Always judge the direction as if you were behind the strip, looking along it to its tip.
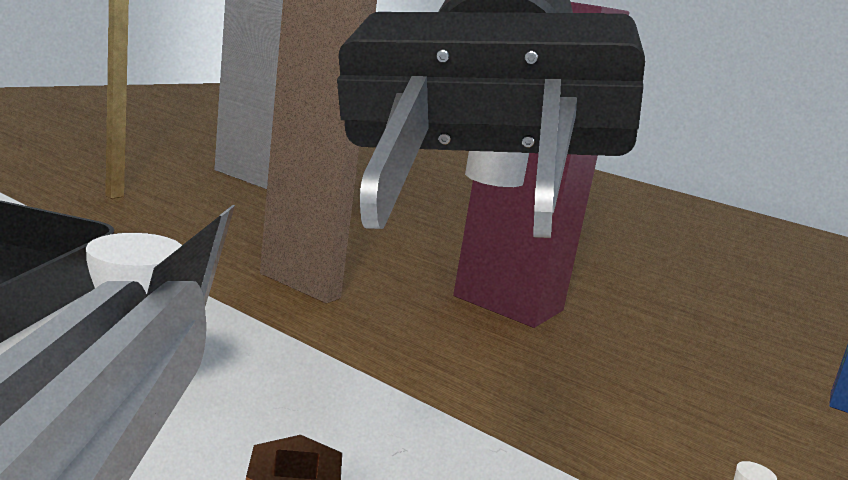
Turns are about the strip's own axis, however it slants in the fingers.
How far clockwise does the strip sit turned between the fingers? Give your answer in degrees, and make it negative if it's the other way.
20
